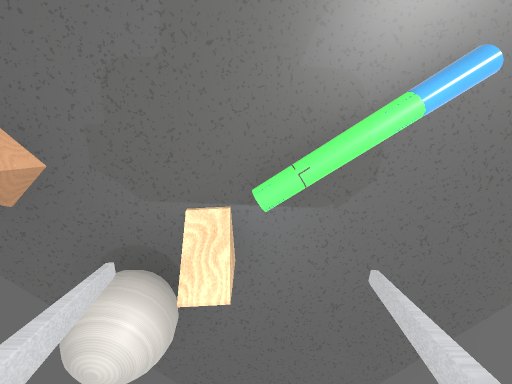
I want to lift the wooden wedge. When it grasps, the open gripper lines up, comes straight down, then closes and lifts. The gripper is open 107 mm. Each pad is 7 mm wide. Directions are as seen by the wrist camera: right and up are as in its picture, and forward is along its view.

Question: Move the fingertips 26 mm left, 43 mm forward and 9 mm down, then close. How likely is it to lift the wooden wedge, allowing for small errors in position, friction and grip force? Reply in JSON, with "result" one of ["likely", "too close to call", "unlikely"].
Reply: {"result": "likely"}
